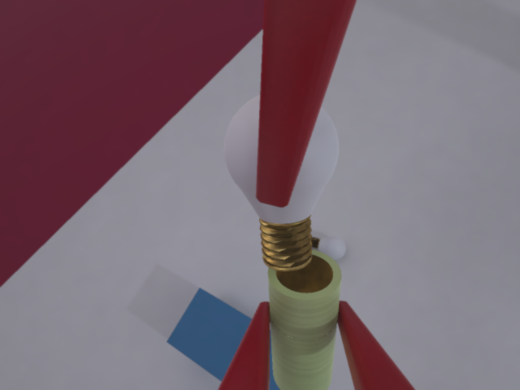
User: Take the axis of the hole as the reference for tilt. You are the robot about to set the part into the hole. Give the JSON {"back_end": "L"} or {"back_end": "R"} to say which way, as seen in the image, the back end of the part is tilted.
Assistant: {"back_end": "L"}
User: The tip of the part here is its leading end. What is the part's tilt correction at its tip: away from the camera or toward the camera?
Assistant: The tip needs 9.3° away from the camera.
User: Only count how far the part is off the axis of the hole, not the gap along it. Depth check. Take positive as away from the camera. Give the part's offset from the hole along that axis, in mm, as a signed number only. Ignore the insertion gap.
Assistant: +3.6
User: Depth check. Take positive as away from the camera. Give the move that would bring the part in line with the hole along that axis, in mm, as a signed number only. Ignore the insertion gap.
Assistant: -3.6
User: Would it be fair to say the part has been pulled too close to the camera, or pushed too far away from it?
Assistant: pushed
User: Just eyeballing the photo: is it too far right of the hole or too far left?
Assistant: It's too far left.
